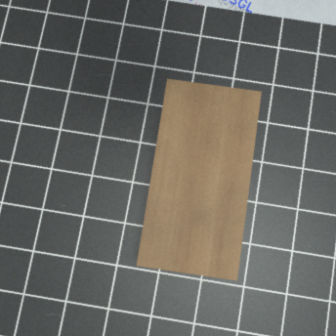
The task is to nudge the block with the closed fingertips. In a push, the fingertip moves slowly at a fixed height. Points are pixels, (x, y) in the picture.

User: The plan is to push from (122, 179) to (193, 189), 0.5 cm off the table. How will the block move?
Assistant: It slides along with almost no turn.
